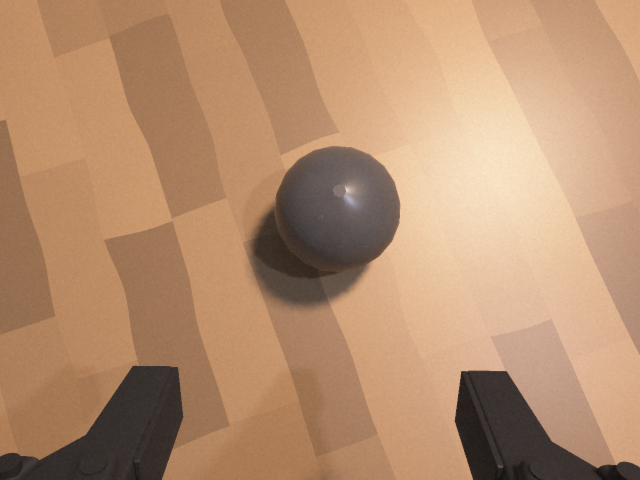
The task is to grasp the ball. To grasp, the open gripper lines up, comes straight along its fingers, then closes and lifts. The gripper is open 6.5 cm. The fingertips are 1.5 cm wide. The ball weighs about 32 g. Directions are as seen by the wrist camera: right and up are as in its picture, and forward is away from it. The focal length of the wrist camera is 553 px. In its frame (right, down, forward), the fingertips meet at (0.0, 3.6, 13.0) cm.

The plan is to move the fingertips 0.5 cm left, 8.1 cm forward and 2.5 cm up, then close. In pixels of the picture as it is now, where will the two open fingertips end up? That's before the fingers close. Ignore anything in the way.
(221, 267) and (391, 269)

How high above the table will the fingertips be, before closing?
1.5 cm

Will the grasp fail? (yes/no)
yes

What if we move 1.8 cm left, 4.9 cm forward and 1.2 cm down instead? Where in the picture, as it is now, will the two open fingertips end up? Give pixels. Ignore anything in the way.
(161, 386) and (362, 389)

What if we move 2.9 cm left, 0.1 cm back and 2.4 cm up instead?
(57, 289) and (335, 293)
